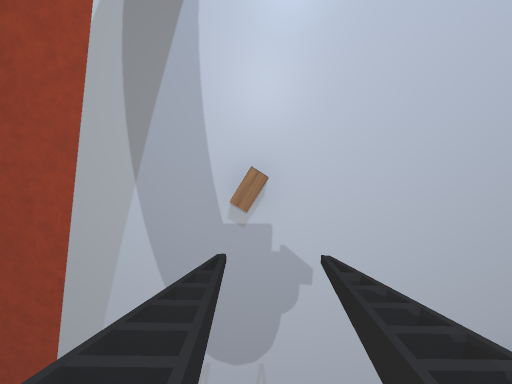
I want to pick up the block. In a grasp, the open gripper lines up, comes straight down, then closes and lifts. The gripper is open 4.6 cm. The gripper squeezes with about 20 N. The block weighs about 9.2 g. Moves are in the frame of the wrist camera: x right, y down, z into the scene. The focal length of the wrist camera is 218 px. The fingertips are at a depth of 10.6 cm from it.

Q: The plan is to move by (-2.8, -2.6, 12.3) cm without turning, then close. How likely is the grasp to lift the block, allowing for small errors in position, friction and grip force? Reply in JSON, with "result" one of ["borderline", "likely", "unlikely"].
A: {"result": "borderline"}

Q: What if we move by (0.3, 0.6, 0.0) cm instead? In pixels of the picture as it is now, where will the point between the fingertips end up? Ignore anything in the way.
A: (278, 270)

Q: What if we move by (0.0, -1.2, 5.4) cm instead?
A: (267, 219)

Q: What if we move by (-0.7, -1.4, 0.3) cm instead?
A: (259, 229)
